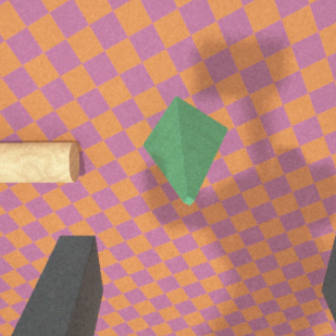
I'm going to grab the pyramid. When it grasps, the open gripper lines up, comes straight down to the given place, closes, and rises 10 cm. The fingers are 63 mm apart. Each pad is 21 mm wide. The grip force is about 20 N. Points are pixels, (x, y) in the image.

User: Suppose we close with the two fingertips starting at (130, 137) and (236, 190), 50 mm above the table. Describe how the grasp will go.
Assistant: It's held firmly, and lifts cleanly.
